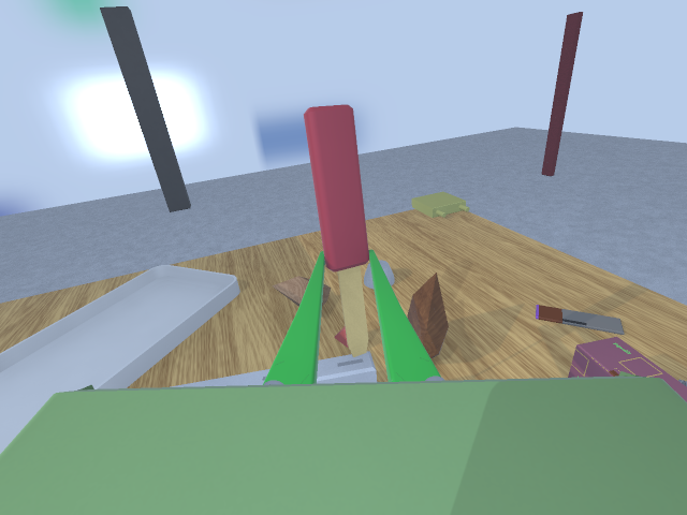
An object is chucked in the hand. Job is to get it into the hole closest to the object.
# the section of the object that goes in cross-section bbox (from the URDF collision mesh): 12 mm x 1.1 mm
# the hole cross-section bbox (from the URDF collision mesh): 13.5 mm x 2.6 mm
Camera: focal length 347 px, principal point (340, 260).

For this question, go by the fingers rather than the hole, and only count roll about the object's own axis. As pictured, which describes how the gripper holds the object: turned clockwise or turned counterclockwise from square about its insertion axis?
It's held turned counterclockwise from square.
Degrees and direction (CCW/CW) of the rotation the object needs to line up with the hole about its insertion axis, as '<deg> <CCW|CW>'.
17 CW
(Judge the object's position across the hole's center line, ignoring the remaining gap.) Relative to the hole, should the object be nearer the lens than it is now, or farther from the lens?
Nearer
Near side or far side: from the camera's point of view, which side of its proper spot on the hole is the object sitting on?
Far side
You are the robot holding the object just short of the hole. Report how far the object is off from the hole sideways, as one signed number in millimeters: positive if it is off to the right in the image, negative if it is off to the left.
+5.4 mm
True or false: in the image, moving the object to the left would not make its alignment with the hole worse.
True
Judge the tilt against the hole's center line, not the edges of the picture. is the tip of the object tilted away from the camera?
no
